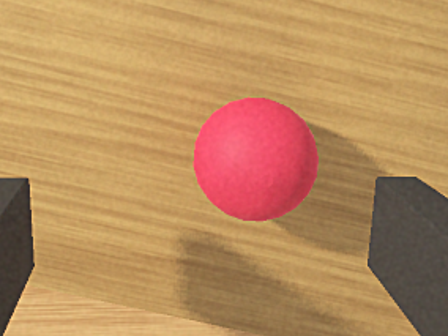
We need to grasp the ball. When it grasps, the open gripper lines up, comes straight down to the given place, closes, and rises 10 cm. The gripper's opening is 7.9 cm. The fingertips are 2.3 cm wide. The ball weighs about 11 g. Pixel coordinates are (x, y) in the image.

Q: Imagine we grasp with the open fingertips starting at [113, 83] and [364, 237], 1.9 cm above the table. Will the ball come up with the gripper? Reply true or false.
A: true
